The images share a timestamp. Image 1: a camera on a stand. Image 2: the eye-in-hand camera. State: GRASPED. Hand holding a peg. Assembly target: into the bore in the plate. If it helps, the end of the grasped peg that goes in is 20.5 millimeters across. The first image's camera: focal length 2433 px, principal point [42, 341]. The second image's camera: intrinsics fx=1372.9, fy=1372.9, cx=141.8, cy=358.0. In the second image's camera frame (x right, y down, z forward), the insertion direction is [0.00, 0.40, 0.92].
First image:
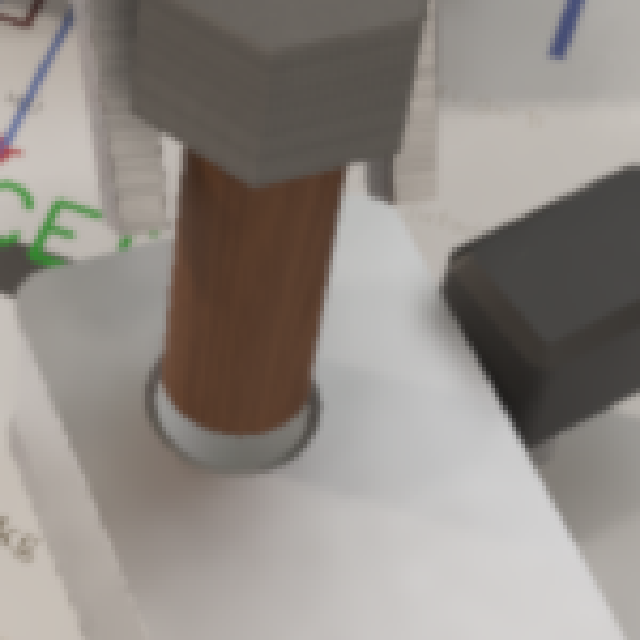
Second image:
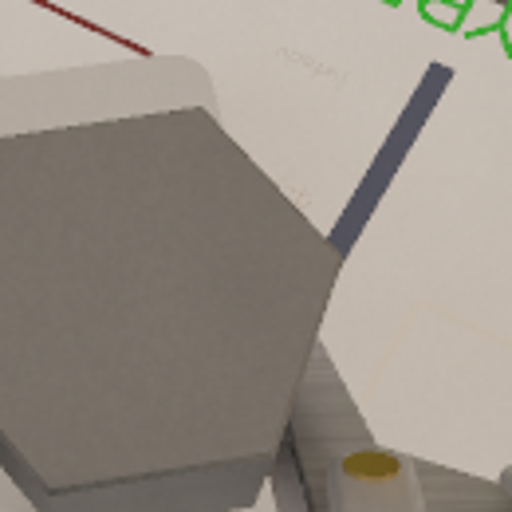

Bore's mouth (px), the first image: [233, 400]
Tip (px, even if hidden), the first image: [234, 387]
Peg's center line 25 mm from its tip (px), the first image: [250, 263]
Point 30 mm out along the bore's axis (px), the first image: [258, 270]
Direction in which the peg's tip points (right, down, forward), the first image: [-0.02, 0.66, 0.75]
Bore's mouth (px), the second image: [131, 484]
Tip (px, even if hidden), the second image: [130, 485]
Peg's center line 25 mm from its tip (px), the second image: [129, 442]
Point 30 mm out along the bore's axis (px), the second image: [130, 404]
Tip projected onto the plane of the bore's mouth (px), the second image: [130, 490]
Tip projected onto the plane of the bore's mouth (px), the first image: [233, 395]

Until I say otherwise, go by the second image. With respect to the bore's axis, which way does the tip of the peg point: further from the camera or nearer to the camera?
Further

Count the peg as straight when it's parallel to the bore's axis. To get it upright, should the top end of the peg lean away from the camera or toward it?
away

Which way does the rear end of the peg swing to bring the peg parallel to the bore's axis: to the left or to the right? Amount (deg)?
0 degrees

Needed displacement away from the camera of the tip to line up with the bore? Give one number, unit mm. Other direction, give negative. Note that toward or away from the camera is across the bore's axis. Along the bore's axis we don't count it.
0.8

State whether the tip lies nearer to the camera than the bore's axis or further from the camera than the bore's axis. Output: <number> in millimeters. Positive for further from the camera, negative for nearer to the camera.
-0.8

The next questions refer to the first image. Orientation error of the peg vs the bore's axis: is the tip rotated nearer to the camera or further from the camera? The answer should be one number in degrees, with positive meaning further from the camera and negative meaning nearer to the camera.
-6

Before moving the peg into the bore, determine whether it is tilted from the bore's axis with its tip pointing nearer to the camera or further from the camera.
Nearer
